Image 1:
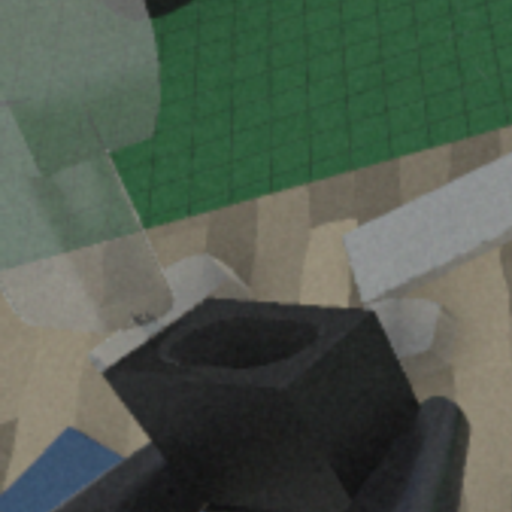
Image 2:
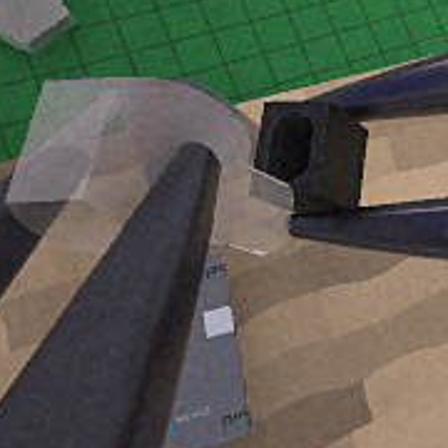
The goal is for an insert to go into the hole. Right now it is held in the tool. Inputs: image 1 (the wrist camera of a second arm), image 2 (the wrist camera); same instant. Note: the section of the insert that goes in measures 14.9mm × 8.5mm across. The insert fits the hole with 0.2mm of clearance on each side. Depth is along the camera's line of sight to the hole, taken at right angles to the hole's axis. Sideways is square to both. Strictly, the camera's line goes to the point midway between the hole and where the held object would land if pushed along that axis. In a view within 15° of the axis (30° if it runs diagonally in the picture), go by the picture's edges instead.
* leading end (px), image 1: (100, 310)
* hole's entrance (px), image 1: (242, 337)
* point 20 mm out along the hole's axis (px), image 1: (142, 169)
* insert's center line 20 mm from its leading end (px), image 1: (7, 132)
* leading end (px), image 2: (272, 218)
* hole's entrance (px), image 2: (289, 146)
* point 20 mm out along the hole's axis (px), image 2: (237, 117)
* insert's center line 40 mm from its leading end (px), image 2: (117, 159)
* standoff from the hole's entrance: 2.3 mm
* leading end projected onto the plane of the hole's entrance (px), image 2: (277, 220)
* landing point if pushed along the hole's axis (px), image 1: (112, 327)

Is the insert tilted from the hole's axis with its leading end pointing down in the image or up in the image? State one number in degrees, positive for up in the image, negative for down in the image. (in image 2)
-0.4

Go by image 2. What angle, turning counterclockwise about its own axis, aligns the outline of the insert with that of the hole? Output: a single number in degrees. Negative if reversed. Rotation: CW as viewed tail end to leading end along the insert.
0.1

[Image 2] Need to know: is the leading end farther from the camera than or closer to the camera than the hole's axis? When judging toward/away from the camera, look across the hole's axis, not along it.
closer

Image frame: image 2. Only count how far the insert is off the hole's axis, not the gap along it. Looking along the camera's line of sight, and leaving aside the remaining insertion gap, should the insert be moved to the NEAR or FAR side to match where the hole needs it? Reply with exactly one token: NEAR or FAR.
FAR

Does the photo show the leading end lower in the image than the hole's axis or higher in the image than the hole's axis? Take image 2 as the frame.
lower

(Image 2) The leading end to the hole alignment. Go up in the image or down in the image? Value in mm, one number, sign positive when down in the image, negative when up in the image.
-14.2

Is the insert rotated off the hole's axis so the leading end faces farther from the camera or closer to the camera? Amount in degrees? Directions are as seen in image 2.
closer, 5.8 degrees

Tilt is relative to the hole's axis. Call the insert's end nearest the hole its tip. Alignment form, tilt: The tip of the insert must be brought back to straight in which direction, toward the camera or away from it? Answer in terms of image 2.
The tip must be brought back 5.8° away from the camera.
